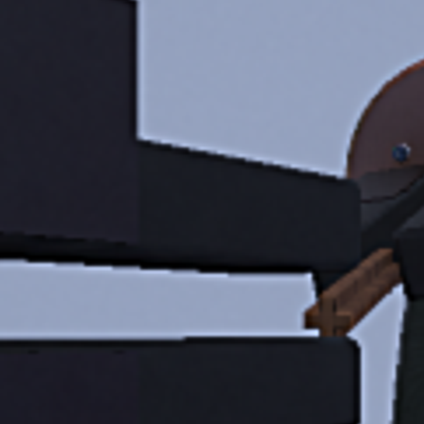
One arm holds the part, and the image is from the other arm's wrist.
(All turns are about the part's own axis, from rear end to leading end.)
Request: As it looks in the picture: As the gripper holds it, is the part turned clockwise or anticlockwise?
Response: clockwise
